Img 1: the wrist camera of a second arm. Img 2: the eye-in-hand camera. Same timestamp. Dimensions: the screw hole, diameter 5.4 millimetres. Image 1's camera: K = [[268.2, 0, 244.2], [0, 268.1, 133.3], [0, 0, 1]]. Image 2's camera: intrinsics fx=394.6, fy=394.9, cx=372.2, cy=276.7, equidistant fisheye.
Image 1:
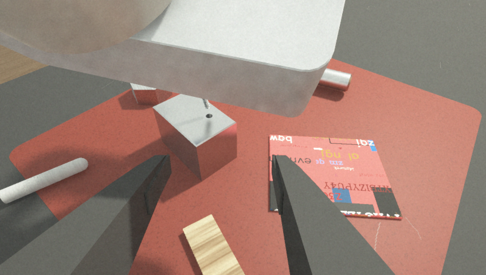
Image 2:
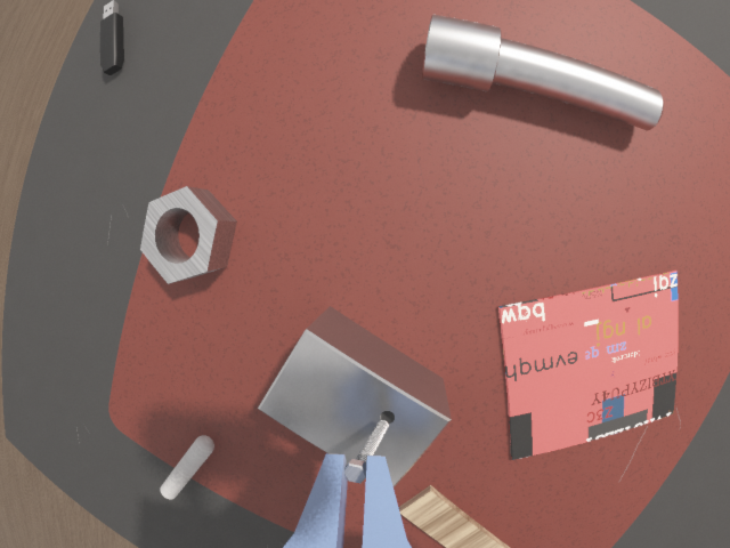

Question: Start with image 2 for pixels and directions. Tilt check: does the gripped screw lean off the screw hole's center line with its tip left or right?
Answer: Right
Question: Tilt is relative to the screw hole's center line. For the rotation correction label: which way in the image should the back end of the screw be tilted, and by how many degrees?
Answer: Right, 11°
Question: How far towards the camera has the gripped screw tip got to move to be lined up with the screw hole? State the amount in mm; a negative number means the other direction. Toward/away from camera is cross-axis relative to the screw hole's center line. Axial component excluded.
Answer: -1
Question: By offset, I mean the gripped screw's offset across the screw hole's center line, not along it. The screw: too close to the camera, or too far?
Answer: Too close
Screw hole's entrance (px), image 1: (209, 115)
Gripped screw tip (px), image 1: (207, 107)
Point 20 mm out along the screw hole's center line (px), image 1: (207, 95)
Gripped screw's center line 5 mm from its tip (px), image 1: (205, 102)
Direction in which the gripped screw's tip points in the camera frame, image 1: [0.16, 0.74, 0.65]
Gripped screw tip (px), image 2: (383, 424)
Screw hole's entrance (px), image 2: (387, 417)
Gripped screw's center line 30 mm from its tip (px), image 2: (355, 472)
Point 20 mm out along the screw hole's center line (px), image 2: (383, 445)
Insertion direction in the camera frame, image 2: [0.09, -0.12, 0.99]
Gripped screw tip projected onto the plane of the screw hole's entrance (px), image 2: (384, 415)
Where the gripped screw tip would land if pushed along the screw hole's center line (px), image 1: (208, 115)
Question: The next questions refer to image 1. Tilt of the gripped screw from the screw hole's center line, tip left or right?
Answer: Right
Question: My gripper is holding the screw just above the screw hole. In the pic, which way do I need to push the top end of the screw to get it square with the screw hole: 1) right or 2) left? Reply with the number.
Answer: 1
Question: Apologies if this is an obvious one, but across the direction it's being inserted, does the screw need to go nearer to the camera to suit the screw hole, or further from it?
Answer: nearer
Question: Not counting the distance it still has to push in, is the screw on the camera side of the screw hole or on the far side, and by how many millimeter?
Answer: On the far side, 1 mm.
